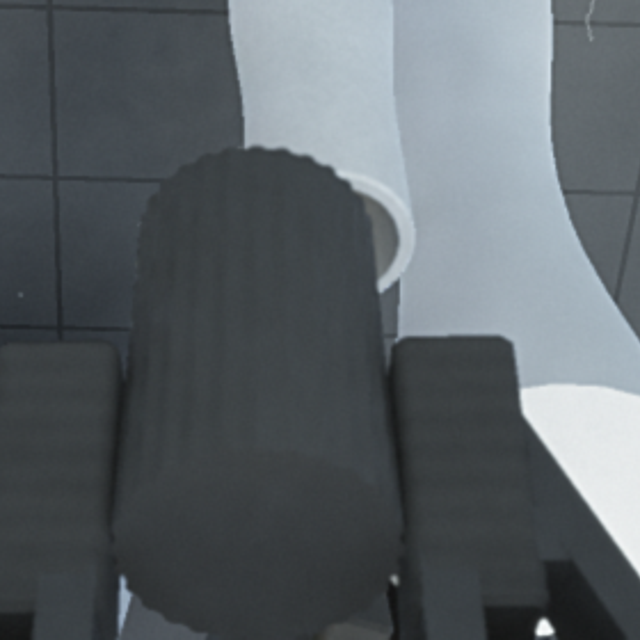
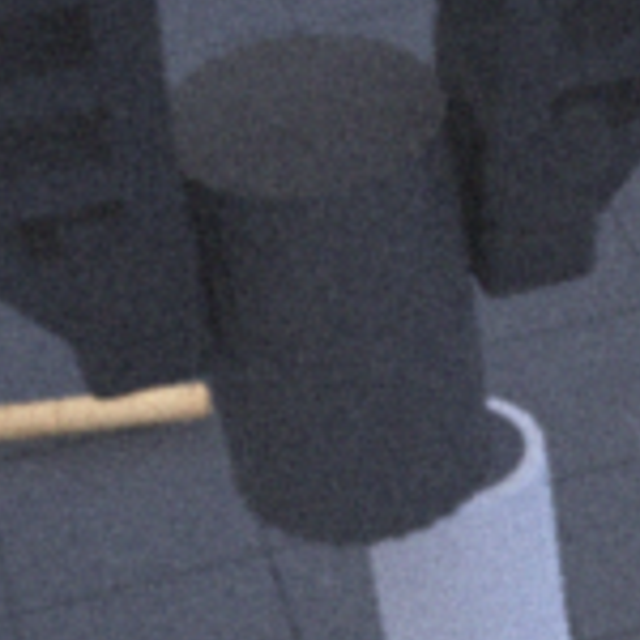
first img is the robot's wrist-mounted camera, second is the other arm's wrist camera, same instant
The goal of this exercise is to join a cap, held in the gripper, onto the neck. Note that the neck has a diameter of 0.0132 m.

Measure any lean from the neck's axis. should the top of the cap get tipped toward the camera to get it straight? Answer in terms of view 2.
no
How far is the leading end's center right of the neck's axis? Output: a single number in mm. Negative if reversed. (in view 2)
-5.8
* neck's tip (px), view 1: (330, 243)
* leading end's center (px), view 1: (256, 238)
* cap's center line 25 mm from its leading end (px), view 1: (257, 501)
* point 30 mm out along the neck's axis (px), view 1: (355, 554)
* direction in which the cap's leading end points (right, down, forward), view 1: [0.00, -0.54, 0.84]
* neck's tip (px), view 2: (448, 450)
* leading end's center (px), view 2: (364, 458)
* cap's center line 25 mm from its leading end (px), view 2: (311, 160)
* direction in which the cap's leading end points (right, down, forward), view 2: [-0.01, 0.71, 0.71]
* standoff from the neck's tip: 0.6 mm
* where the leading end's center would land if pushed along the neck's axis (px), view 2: (365, 464)
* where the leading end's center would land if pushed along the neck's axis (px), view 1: (256, 233)
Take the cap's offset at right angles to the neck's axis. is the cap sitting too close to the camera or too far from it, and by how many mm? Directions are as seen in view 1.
too close to the camera, 1.2 mm
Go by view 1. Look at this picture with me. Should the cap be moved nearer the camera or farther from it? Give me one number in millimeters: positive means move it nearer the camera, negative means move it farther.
-1.2 mm
